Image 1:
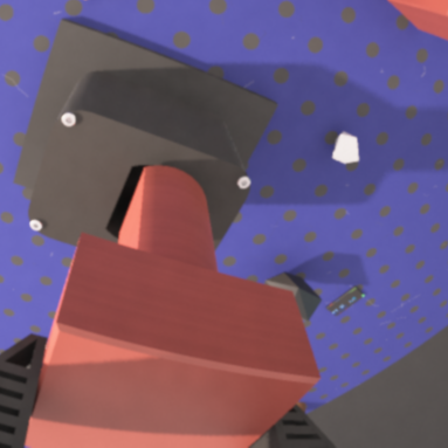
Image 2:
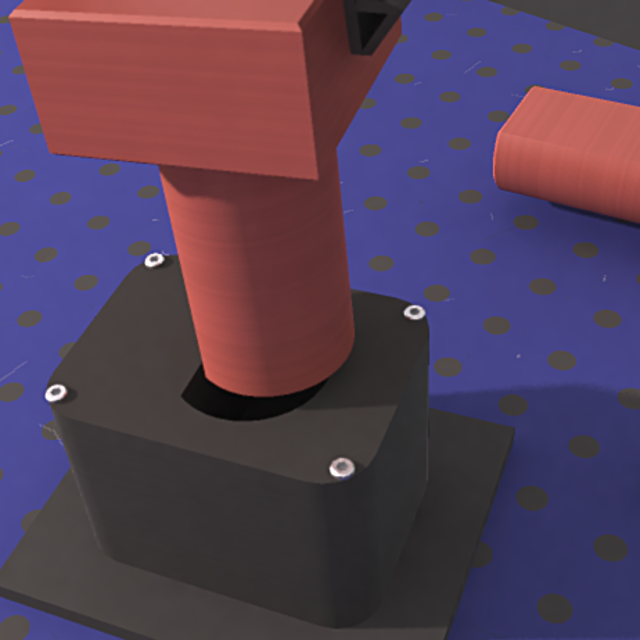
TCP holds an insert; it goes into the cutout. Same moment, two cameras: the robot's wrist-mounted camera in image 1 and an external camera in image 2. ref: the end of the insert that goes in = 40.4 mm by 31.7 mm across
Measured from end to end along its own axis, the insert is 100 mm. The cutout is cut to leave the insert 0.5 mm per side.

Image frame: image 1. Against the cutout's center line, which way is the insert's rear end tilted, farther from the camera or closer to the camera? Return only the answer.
closer

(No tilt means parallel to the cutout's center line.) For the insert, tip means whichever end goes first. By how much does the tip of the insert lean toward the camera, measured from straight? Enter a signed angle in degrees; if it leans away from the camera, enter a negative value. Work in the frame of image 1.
-2°

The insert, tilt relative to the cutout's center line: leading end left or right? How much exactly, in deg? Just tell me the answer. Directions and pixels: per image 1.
2 deg right

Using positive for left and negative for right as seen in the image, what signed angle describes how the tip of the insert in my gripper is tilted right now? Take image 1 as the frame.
-2°

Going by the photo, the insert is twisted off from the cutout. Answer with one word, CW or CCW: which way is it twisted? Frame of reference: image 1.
CCW

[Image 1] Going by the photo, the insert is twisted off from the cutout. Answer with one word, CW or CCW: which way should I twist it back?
CW

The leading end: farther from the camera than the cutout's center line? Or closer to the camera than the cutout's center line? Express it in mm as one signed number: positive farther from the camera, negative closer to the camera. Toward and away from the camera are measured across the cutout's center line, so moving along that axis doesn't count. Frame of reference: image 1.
-2

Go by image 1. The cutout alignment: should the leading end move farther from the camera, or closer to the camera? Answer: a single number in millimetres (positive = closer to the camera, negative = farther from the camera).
-2

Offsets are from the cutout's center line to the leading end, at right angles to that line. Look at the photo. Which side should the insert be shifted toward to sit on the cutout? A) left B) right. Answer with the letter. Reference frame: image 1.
A

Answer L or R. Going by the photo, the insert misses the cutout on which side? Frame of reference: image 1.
R
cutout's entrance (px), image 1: (144, 207)
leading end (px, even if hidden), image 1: (158, 207)
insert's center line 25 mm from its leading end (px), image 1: (157, 243)
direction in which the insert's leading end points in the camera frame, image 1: [0.04, -0.44, 0.90]
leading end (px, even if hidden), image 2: (274, 342)
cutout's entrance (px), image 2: (252, 360)
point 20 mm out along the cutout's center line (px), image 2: (243, 300)
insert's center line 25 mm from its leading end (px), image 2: (261, 263)
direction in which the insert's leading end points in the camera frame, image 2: [0.13, 0.74, 0.66]
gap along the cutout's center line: 4 mm
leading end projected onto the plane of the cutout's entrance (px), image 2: (275, 352)
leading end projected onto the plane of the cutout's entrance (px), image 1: (158, 203)

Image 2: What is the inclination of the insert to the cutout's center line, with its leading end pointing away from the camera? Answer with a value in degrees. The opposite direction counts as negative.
-2
